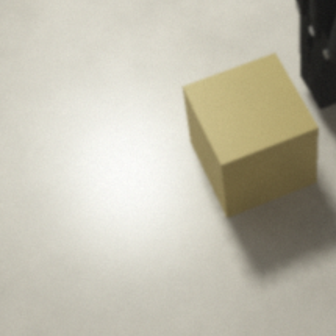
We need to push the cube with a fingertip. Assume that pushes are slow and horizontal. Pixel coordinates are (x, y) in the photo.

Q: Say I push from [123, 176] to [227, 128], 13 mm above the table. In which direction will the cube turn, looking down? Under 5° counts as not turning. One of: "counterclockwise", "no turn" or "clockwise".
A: clockwise
